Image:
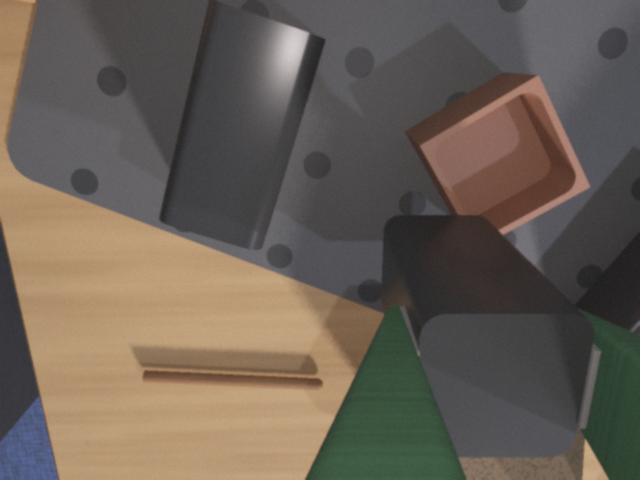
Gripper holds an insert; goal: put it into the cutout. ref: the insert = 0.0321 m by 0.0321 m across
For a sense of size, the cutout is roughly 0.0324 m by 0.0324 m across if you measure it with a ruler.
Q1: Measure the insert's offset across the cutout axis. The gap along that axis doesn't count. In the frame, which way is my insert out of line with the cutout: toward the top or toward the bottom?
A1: bottom

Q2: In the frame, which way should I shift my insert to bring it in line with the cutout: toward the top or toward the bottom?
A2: top

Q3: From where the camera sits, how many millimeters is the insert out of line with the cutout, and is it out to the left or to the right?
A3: 18.3 mm, to the left

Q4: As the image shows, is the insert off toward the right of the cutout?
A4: No

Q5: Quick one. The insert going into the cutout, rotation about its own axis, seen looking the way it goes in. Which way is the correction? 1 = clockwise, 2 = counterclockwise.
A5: 2

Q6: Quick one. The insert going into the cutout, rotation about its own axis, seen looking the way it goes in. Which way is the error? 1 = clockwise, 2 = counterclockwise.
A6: 1

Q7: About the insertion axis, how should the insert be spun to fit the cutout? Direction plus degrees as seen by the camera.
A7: CCW 32°
